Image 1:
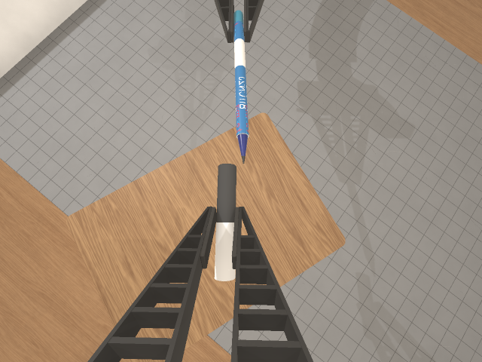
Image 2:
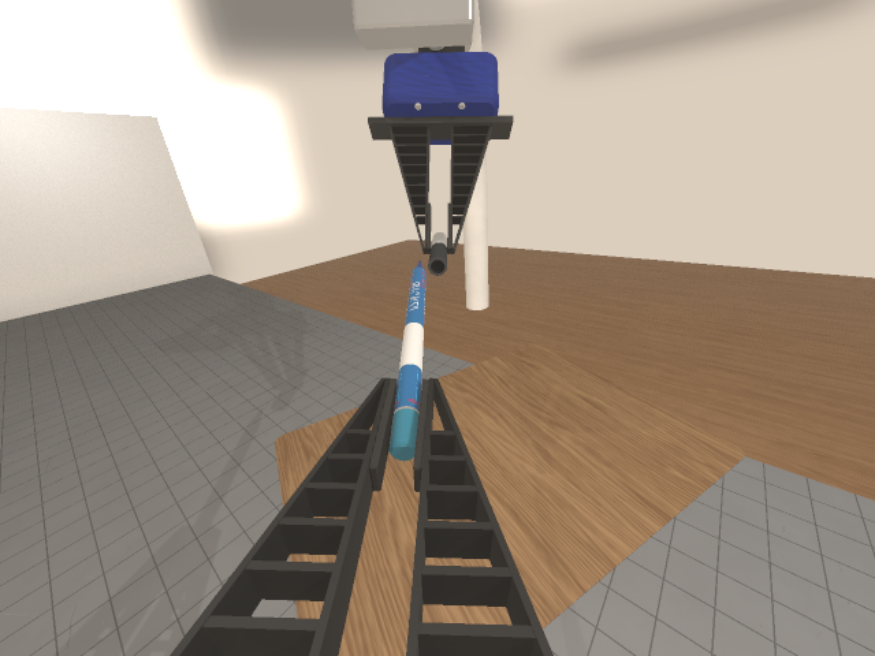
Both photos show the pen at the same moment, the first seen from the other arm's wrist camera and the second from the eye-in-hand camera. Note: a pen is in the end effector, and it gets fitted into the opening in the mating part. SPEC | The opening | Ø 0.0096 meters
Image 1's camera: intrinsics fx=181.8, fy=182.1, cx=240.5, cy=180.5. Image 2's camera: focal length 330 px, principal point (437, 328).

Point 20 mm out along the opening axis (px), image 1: (227, 139)

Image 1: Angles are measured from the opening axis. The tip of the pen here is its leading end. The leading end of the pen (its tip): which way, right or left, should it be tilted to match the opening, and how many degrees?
Left, 1.8°

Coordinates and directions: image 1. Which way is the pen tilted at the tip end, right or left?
Right
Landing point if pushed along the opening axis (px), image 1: (243, 164)
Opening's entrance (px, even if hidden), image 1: (227, 166)

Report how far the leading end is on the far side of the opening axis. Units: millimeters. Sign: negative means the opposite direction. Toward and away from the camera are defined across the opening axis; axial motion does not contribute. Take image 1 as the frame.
-5.1

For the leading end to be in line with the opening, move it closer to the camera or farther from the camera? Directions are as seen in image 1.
Farther
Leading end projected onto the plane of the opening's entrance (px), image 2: (420, 260)

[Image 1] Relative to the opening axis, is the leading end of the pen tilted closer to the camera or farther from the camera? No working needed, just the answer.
Closer

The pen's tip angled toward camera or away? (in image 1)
toward
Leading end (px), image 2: (420, 260)
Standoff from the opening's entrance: 0.5 mm
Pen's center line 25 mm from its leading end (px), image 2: (418, 276)
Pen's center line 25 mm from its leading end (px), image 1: (242, 131)
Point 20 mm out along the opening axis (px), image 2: (436, 277)
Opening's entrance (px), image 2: (437, 266)
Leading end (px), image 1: (243, 163)

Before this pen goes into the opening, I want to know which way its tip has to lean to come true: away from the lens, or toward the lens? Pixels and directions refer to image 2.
Away from the lens

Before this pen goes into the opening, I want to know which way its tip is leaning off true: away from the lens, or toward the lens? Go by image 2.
Toward the lens
